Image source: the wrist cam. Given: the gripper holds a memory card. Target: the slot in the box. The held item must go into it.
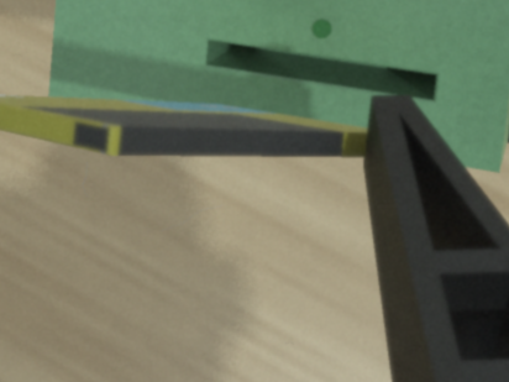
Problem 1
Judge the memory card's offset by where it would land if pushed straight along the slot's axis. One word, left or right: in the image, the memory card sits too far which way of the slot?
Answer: right
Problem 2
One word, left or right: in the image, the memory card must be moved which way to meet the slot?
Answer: left
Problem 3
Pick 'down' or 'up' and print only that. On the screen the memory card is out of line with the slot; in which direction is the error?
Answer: down
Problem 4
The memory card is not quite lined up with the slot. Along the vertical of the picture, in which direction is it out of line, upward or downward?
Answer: Downward
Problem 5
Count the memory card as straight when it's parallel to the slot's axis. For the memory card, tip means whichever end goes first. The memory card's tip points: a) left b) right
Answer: b
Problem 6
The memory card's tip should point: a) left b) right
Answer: a
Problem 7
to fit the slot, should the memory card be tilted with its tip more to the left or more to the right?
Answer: left
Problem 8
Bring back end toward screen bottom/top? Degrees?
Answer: Toward screen bottom, 10°
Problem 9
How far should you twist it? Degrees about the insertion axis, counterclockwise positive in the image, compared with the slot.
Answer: -6
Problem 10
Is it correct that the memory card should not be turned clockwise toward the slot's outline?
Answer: No
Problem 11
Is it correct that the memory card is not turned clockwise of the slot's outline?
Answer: Yes
